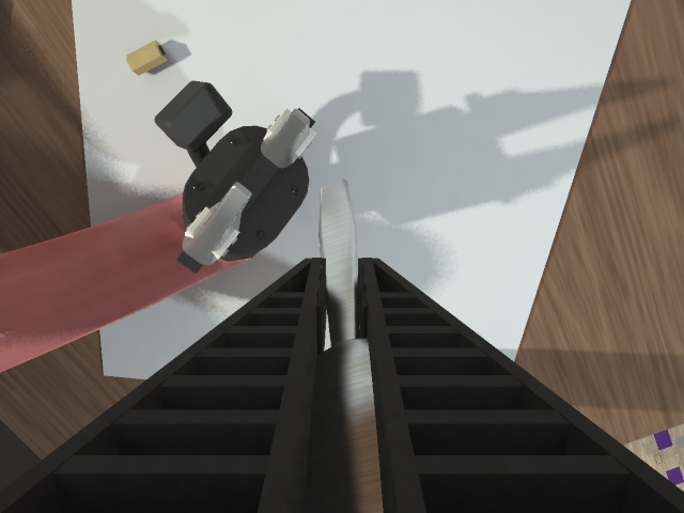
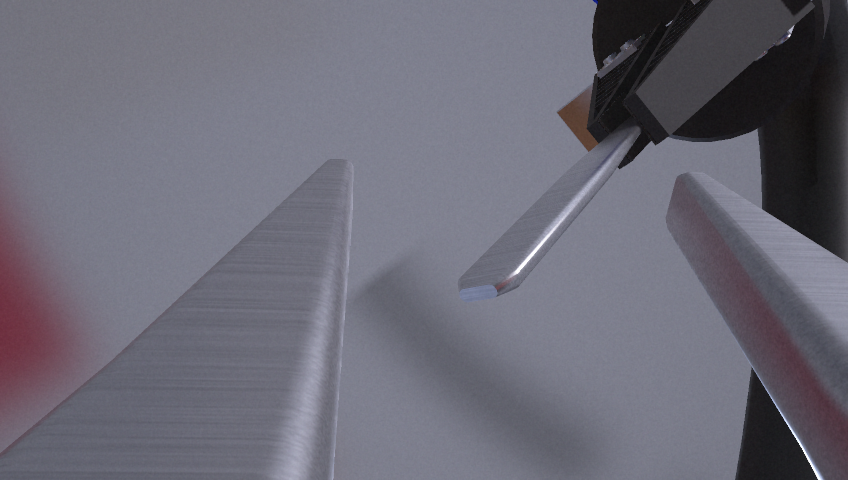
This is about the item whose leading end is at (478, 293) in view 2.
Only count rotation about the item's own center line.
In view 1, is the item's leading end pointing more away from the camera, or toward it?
away
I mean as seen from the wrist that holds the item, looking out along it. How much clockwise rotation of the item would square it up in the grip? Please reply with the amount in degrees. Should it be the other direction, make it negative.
20
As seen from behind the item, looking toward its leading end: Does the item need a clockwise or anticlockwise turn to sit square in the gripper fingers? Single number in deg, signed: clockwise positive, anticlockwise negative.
20
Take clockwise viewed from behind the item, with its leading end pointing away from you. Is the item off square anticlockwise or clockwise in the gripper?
anticlockwise
